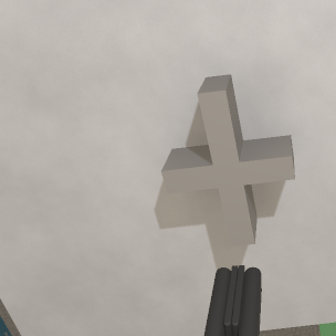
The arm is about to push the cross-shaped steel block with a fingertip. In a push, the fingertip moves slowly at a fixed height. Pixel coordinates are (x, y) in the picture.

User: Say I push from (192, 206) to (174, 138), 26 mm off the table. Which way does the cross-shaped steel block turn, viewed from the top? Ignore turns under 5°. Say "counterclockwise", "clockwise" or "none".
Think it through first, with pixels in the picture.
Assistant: In the picture, it goes mostly up.
The center of mass is at (231, 163). Projected to the push's height, it's at (229, 169).
The push's line passes left of the center of mass.
Pushing up, left of the center of mass, turns it clockwise.
Answer: clockwise
